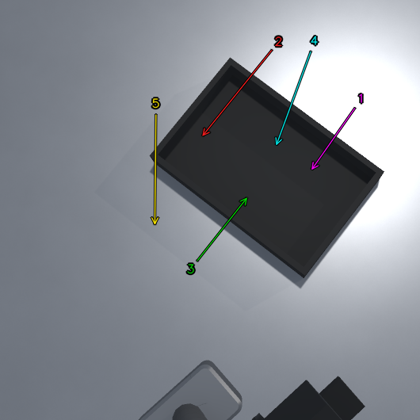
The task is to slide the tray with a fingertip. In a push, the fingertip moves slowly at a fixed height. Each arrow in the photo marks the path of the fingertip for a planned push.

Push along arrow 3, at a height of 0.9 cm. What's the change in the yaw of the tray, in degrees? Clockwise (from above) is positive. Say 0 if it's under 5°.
0
